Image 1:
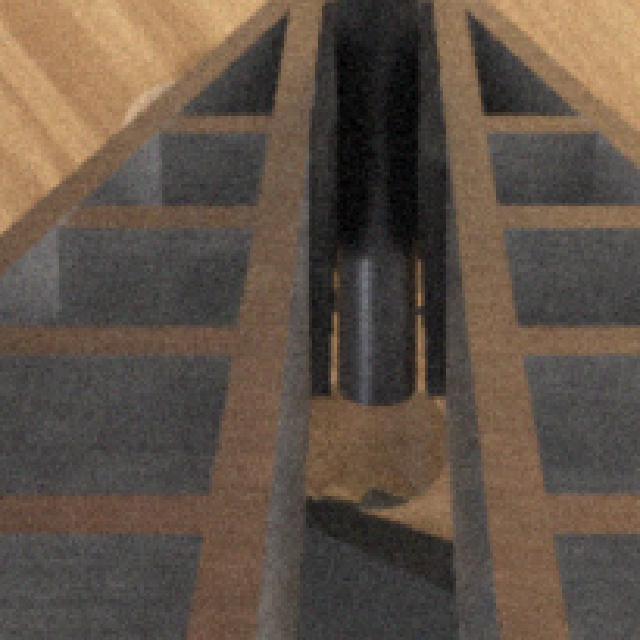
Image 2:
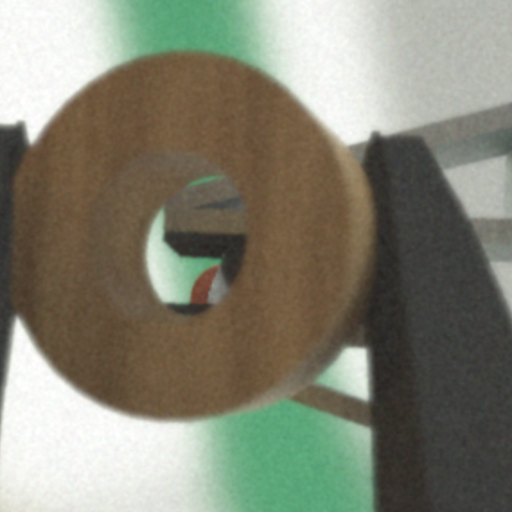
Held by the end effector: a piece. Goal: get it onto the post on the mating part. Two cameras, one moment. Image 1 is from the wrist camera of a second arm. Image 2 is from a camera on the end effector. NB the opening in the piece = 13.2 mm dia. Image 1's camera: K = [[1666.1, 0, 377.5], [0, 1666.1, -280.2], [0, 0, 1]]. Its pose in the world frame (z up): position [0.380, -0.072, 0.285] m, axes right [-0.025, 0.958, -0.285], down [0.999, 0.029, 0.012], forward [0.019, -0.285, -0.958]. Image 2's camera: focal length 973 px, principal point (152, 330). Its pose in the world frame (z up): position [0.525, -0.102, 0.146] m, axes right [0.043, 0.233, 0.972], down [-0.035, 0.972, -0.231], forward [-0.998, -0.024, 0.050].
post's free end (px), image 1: (377, 386)
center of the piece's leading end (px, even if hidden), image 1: (369, 440)
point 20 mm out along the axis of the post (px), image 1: (377, 627)
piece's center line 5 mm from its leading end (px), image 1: (370, 483)
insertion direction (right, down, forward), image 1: [0.00, -1.00, -0.10]
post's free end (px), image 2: (254, 267)
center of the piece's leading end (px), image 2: (216, 251)
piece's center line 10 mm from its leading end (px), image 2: (175, 239)
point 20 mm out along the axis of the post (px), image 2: (272, 245)
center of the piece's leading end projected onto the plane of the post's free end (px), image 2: (214, 258)
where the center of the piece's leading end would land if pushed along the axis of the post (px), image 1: (369, 362)

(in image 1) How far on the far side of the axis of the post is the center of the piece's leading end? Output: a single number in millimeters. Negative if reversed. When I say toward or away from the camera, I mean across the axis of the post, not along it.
4

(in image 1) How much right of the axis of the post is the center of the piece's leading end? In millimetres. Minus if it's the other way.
-1

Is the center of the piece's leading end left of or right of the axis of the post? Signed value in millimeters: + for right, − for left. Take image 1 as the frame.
-1

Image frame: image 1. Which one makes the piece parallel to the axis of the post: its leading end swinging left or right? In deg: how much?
right, 1.0°

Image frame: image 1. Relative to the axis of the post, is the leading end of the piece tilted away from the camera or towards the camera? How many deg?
towards, 20.6°

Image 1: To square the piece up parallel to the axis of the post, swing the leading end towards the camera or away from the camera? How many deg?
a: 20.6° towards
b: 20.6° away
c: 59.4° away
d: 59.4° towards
b
